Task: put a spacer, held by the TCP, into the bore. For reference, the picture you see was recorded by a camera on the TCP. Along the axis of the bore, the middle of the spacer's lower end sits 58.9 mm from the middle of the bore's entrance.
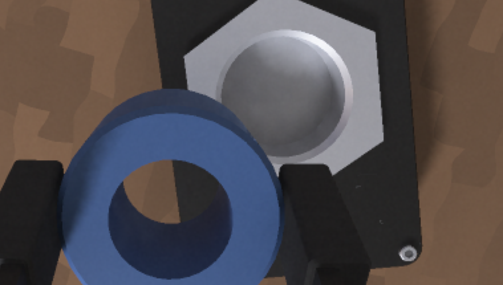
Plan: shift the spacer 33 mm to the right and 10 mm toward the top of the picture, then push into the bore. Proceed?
Not yet. Swing the spacer's tail end 4° to the left, pivoting on its leading end. Then make that move, and guide it straight in.
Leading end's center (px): (171, 177)
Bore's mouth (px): (283, 98)
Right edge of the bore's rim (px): (346, 98)
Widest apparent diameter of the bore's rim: 126 px
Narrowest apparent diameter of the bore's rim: 121 px
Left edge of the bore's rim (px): (221, 97)
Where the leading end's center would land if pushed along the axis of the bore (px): (184, 126)
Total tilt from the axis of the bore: 4°
